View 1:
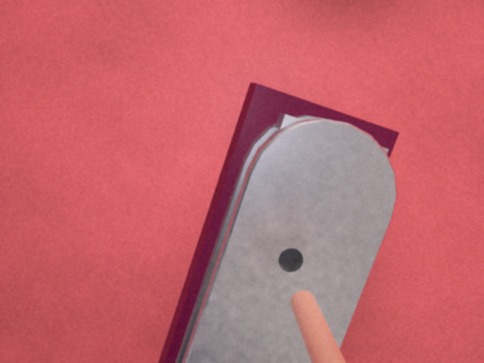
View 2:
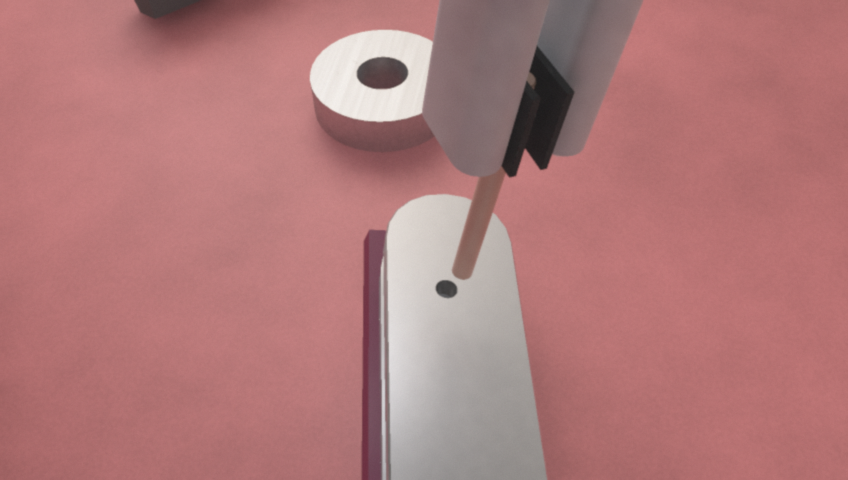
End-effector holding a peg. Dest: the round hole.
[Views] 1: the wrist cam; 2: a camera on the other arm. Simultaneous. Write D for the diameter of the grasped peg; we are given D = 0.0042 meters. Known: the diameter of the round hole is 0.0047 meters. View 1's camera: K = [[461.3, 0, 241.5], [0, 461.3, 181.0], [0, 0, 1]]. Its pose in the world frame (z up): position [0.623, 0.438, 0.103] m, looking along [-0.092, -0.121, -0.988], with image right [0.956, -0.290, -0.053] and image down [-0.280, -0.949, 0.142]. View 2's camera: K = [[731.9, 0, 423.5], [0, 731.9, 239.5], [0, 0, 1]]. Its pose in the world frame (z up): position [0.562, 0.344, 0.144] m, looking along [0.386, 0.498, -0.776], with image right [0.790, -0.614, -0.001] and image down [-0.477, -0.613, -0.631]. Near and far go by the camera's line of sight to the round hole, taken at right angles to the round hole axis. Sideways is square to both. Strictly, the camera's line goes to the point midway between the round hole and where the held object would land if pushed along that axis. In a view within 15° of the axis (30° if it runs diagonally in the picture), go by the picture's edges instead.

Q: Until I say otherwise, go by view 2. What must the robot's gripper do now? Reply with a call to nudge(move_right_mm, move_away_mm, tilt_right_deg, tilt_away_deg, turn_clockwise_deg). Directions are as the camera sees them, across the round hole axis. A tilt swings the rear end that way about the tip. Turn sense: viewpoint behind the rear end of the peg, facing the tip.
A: nudge(-2.1, 2.7, -1, 1, 0)
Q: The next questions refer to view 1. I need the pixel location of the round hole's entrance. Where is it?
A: (290, 260)
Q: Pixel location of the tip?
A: (302, 301)
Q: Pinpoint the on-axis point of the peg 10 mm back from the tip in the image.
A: (315, 333)
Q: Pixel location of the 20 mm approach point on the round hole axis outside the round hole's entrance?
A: (314, 308)
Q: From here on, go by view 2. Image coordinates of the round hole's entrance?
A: (446, 288)
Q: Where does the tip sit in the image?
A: (461, 271)
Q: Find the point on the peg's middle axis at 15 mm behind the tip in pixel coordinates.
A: (476, 223)
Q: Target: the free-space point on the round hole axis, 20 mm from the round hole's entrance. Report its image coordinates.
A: (462, 227)
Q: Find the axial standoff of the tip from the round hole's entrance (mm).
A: 10
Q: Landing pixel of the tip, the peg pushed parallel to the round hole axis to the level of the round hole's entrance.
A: (453, 301)
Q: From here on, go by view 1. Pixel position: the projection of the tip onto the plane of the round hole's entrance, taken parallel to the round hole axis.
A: (291, 277)
